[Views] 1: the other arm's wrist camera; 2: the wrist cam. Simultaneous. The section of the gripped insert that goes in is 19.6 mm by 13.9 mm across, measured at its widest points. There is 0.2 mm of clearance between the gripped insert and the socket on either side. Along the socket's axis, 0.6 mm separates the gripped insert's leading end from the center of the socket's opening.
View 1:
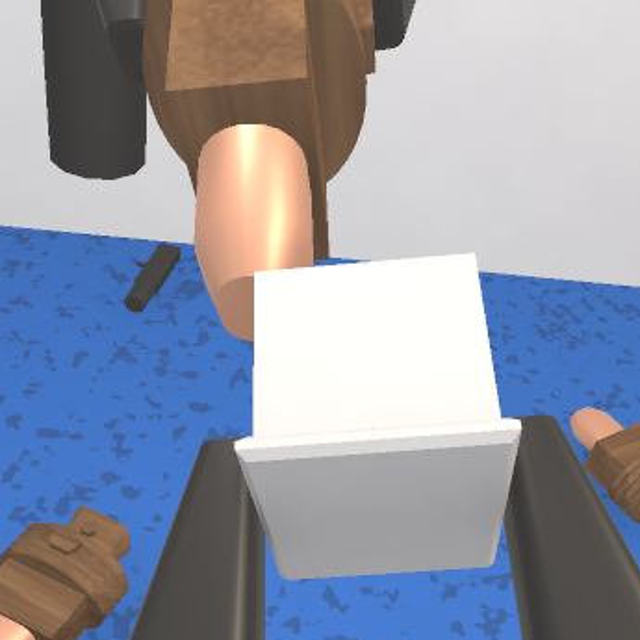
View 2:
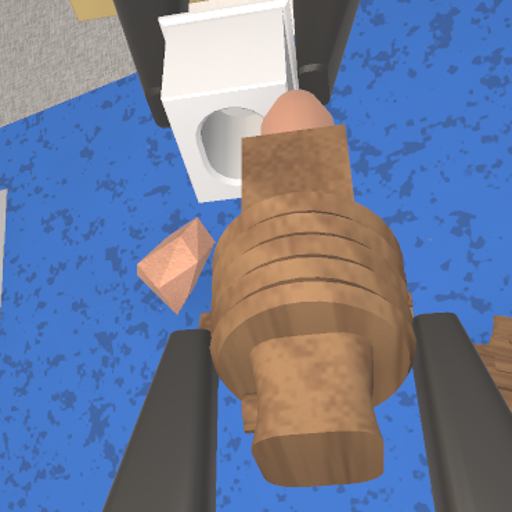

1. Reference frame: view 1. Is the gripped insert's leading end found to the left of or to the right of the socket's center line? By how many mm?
13.9 mm left

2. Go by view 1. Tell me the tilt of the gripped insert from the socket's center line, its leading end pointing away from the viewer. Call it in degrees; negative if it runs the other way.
0

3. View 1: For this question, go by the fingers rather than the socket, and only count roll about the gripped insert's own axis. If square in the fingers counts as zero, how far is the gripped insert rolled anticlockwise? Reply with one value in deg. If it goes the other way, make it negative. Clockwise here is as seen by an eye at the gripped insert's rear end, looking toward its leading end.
3

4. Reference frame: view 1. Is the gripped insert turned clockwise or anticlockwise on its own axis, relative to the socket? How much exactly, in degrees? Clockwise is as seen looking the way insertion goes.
0 degrees

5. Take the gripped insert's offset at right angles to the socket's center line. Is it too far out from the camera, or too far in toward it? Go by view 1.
Too far in toward the camera, 6.2 mm.

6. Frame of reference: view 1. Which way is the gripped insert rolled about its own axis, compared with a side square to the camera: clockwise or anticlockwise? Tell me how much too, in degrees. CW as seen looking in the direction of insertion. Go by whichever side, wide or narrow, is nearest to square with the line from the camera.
9 degrees clockwise

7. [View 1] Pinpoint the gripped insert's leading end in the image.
x=255, y=310

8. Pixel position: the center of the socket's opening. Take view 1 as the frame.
x=369, y=341

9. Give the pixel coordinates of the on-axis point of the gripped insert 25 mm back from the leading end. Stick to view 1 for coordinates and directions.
x=256, y=163

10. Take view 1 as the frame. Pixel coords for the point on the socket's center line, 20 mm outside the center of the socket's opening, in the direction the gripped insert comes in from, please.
x=361, y=224

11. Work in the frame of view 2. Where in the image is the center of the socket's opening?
x=237, y=149

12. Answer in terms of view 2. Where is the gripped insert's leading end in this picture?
x=297, y=115

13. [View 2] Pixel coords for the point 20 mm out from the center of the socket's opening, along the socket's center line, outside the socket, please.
x=237, y=223

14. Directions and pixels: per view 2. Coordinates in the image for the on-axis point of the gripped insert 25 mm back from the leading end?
x=303, y=213

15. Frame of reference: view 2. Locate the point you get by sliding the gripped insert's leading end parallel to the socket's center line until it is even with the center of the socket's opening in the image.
x=297, y=113

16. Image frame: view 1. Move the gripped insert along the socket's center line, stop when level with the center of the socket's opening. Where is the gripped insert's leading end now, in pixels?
x=255, y=314

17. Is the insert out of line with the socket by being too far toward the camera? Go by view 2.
Yes
